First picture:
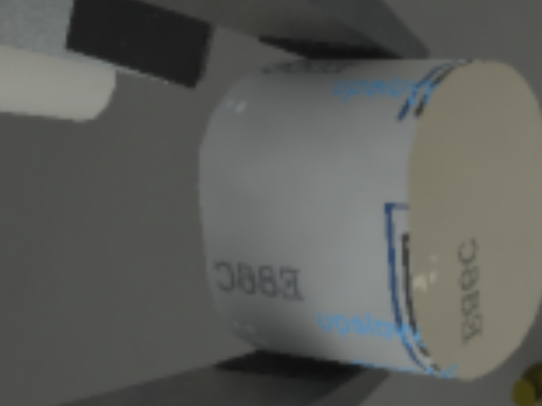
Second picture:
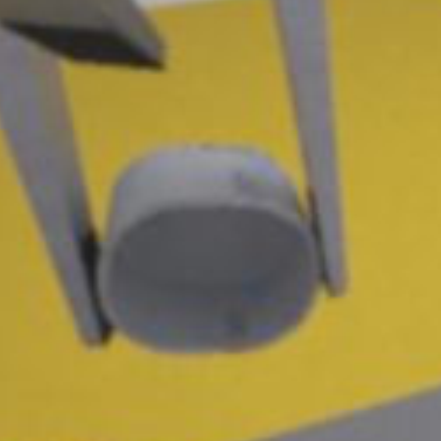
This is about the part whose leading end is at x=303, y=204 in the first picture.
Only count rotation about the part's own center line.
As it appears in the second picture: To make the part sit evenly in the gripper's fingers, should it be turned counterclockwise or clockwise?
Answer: Counterclockwise
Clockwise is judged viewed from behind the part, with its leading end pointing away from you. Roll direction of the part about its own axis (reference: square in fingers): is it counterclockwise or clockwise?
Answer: Counterclockwise
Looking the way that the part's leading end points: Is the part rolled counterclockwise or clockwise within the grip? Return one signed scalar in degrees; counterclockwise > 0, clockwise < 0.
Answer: 13
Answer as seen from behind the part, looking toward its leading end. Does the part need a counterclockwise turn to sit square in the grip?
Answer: No
